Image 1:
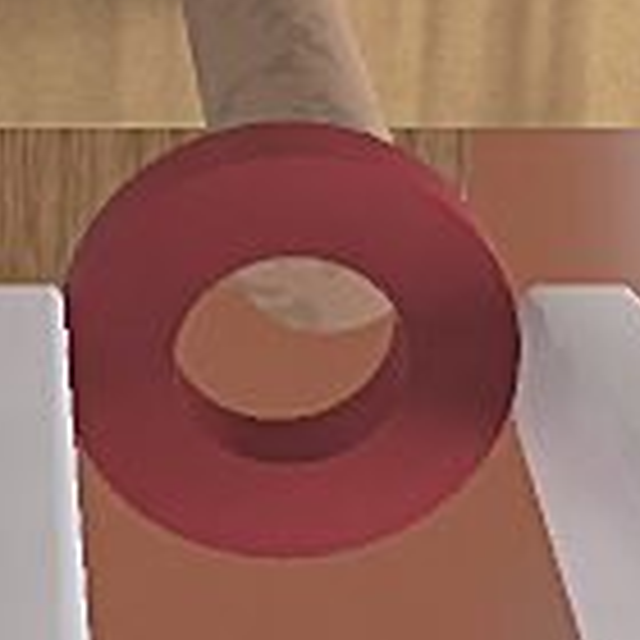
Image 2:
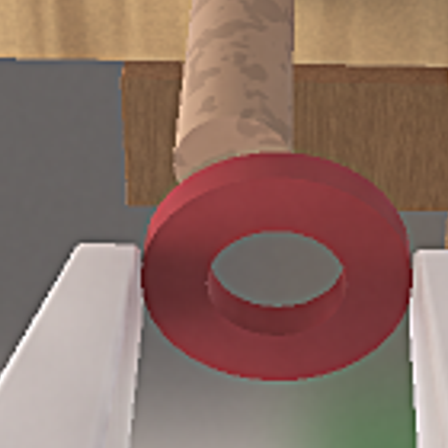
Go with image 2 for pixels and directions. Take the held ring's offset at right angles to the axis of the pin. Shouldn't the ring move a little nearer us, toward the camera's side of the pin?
Yes
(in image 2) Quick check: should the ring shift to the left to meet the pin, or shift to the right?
It should shift to the left.
